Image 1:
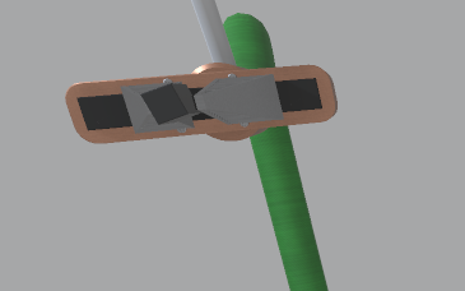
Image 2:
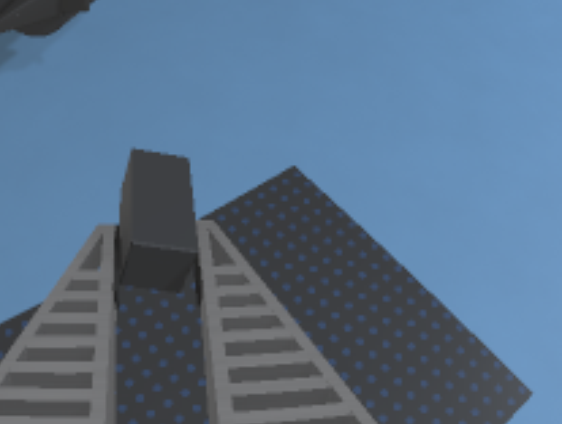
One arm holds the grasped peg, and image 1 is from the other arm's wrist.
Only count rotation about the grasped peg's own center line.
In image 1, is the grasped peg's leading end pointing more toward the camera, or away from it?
Toward

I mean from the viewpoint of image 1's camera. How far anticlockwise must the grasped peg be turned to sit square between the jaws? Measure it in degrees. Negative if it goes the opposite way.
-15
